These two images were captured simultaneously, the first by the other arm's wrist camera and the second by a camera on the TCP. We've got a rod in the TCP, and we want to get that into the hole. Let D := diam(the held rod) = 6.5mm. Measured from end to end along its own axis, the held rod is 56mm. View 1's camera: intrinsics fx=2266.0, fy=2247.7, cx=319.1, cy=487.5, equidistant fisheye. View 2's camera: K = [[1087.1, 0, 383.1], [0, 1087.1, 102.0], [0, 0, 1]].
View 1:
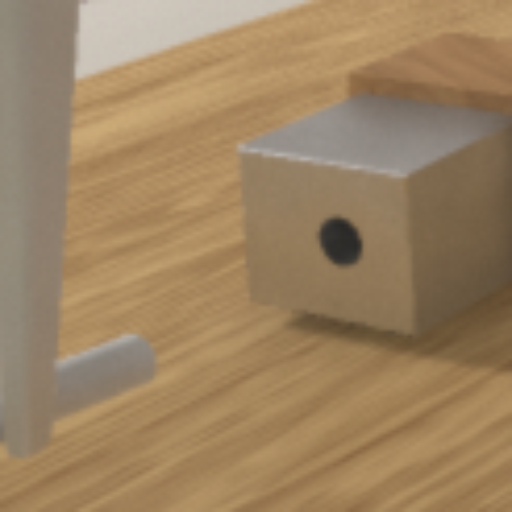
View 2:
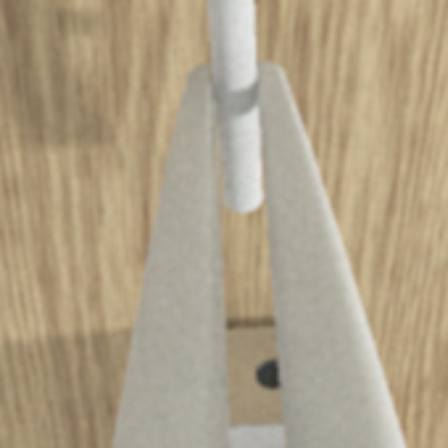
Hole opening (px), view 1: (340, 241)
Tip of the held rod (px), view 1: (136, 359)
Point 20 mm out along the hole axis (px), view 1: (251, 287)
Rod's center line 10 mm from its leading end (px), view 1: (82, 381)
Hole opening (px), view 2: (273, 374)
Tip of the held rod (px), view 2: (242, 197)
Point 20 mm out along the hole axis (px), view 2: (271, 305)
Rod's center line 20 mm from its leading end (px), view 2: (237, 111)
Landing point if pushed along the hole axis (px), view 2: (251, 378)
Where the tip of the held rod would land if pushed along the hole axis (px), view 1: (366, 240)
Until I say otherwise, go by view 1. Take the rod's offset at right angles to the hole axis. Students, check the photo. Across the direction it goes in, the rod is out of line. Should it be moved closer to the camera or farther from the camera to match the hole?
Farther
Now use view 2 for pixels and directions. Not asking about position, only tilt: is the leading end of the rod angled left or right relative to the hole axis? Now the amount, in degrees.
0°
